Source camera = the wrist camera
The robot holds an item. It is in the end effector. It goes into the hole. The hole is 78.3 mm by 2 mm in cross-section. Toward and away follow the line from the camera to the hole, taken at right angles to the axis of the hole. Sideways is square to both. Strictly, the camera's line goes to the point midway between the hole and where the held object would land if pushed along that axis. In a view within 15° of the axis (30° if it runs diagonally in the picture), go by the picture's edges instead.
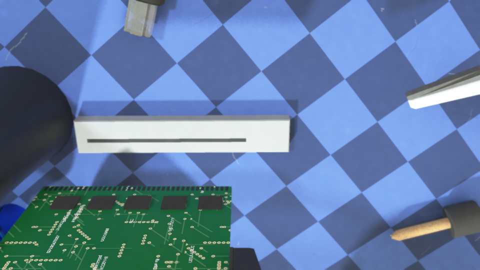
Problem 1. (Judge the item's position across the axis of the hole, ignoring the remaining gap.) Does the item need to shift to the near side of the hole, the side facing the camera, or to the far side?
near
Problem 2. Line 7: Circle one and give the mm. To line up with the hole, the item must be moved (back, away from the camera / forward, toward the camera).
Forward, toward the camera, 5.3 mm
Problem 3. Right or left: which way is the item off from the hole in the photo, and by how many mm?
Left, 4.5 mm
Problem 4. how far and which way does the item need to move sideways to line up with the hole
4.5 mm right
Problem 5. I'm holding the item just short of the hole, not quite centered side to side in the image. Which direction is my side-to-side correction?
Rightward.
